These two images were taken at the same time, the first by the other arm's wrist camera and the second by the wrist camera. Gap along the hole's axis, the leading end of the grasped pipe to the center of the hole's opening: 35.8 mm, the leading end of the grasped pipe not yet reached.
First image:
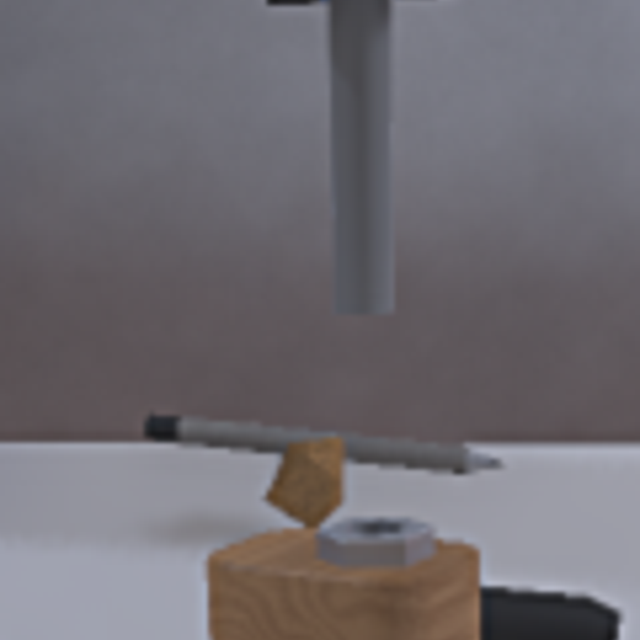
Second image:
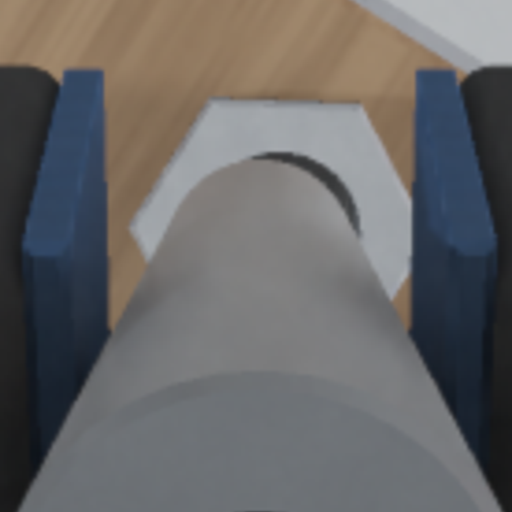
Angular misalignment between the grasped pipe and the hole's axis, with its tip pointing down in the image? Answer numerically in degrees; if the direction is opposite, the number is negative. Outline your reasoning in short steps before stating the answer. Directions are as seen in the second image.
Tip at (259, 253)
50 mm back along its center line: (259, 373)
If it were straight, that would be at (259, 373)
The difference has a component of 0.0 px down in the image
At about 29.42 px/mm, that's 0.0 / 29.42 = 0.0 mm
Its tail end leans asin(0.0 / 50) = 0° that way
=> 0
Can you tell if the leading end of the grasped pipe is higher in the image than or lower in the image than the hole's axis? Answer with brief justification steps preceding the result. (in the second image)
Tip at (259, 253), hole at (279, 233)
Gap along the axis ≈ 35.8 mm
Pushed straight in, it lands at (259, 210)
Its miss has a component of 22.6 px up in the image
Scale that way ≈ 14.64 px/mm
Offset = 22.6 / 14.64 = 1.5 mm
=> Higher
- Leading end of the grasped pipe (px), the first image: (364, 312)
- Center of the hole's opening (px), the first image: (375, 528)
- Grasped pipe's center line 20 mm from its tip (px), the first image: (362, 183)
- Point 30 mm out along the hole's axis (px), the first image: (373, 349)
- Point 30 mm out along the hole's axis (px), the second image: (283, 272)
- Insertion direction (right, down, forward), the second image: [0.00, -0.10, 1.00]
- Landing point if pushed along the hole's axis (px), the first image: (367, 526)
